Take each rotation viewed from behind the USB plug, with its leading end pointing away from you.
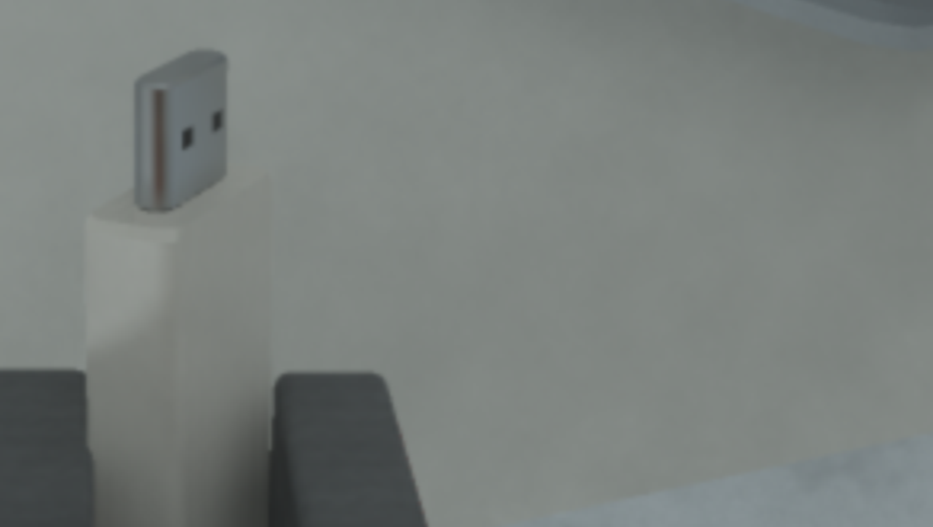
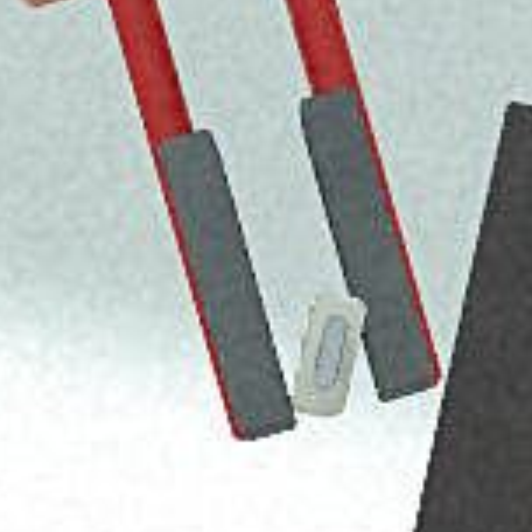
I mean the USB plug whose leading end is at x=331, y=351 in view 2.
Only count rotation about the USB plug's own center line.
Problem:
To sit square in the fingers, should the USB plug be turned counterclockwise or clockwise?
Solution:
Clockwise
